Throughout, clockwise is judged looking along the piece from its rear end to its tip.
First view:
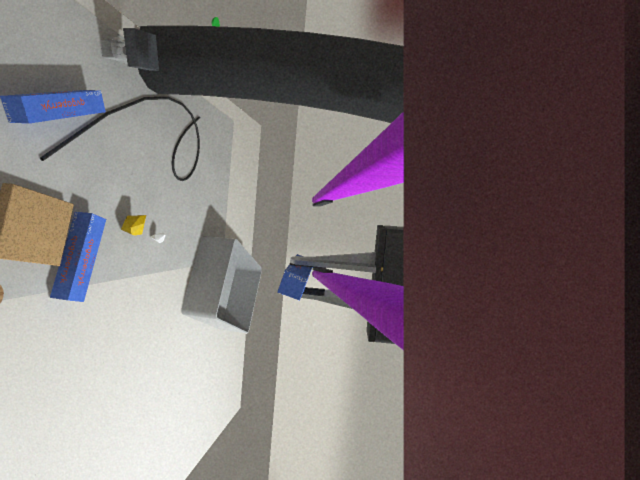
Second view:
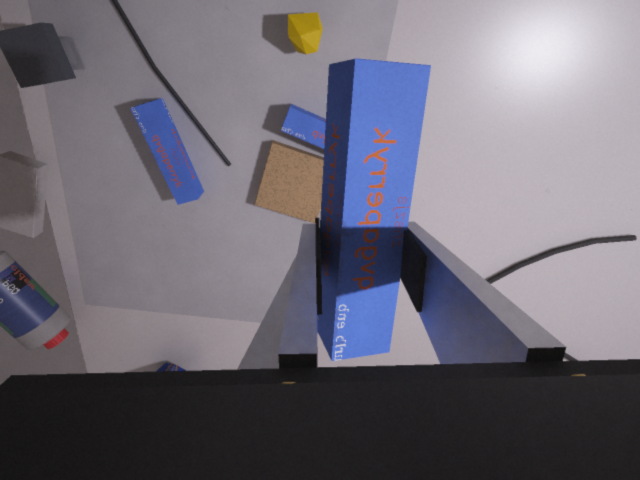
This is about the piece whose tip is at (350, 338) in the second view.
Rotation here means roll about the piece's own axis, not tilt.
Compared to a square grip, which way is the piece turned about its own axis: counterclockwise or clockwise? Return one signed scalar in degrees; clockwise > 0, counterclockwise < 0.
-15
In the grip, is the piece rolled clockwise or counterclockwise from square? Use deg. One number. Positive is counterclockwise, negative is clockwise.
15
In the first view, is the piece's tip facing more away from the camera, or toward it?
Toward
